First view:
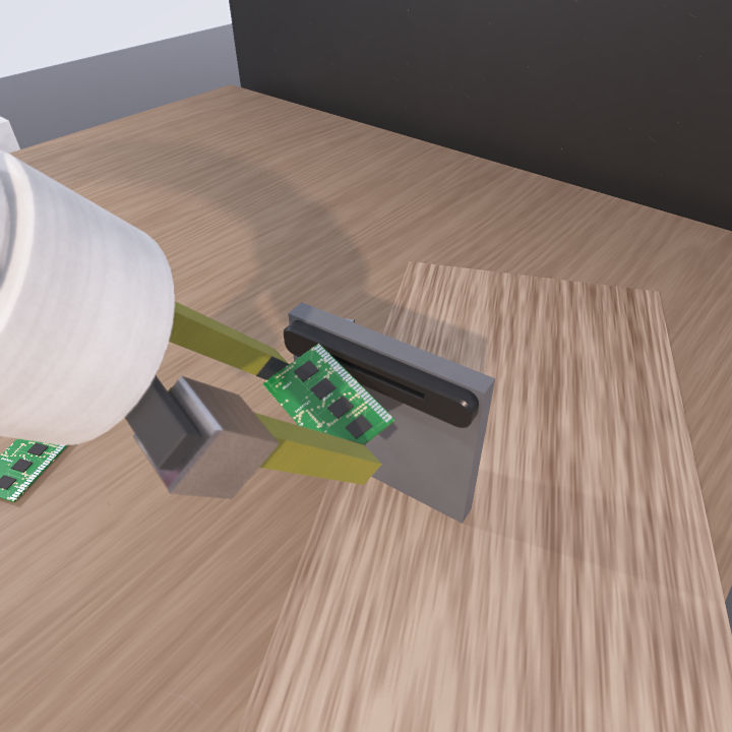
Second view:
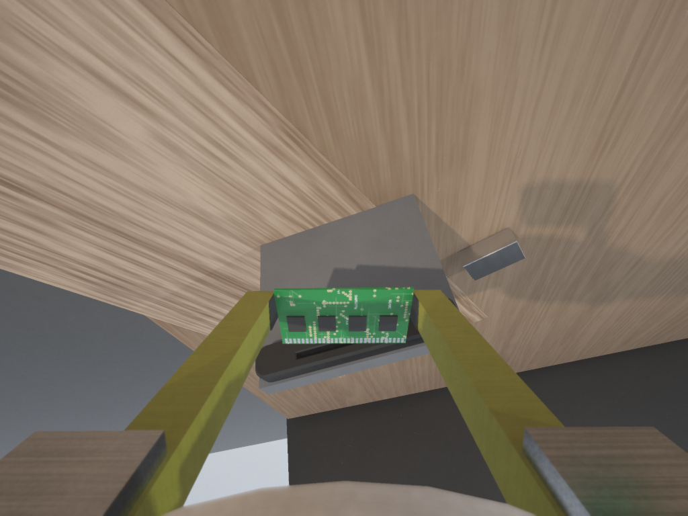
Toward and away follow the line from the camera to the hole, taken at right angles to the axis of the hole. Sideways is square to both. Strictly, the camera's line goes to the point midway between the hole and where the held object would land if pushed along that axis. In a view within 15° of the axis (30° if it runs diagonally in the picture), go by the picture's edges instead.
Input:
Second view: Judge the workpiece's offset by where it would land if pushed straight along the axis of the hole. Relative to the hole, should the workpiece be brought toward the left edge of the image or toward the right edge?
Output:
It should be brought toward the left edge.
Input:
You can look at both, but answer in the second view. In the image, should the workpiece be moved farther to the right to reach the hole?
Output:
No
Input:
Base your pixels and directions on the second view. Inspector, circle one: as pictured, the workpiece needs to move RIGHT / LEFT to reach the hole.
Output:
Left
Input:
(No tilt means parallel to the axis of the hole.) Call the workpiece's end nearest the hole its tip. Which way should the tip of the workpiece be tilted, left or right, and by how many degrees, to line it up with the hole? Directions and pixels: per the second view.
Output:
Right, 17 degrees
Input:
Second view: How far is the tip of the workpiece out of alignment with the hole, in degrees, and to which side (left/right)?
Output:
17 degrees, left
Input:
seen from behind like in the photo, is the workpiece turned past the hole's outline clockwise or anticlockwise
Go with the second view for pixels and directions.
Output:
clockwise
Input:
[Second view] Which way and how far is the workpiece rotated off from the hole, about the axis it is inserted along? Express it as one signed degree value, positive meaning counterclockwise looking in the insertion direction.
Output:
-5°
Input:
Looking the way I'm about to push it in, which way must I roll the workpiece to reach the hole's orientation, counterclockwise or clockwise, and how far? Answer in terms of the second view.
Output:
Counterclockwise, 5°.
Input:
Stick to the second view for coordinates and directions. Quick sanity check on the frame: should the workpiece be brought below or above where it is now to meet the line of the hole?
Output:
Above
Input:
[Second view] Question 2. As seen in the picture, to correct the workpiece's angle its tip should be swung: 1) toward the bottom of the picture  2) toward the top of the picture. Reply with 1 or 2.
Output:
2
